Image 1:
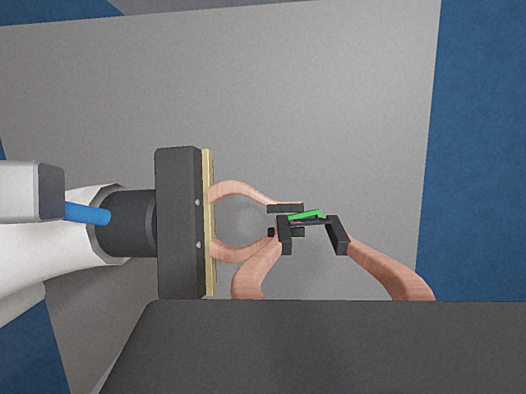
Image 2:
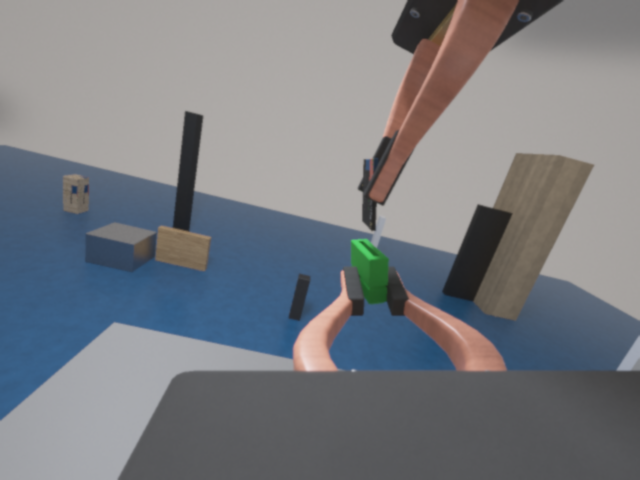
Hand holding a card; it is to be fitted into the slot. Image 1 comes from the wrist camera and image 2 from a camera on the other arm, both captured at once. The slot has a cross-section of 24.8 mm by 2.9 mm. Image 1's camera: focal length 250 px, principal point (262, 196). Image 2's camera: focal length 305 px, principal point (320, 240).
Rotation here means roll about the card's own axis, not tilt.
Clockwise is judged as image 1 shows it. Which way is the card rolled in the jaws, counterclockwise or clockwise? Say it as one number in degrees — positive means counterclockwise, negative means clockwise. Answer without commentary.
5
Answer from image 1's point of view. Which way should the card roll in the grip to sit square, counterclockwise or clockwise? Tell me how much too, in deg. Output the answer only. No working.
Clockwise, 5 degrees
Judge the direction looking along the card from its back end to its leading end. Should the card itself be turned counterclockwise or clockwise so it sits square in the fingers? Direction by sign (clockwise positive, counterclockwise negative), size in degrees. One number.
5
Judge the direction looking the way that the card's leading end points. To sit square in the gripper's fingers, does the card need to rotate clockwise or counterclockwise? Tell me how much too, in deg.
Clockwise, 5 degrees
